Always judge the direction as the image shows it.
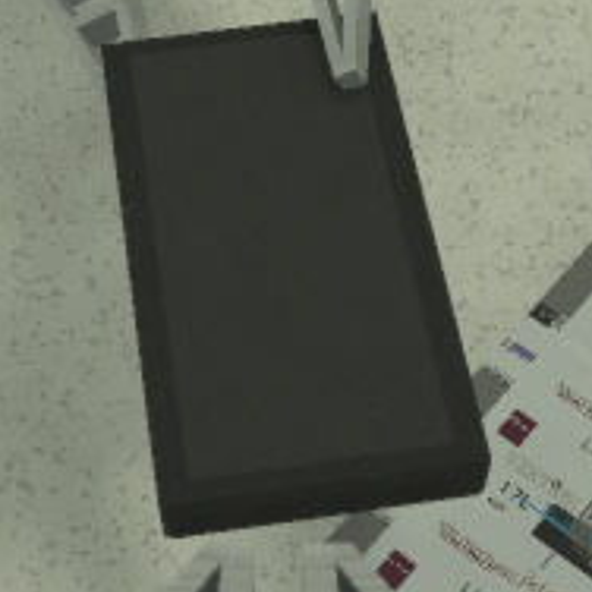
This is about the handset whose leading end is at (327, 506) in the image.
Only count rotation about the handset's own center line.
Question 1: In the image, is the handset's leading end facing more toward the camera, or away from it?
toward
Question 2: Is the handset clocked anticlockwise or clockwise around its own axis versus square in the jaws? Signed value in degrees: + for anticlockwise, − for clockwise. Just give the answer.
-26
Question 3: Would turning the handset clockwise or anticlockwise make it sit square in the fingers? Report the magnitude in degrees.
anticlockwise, 26°
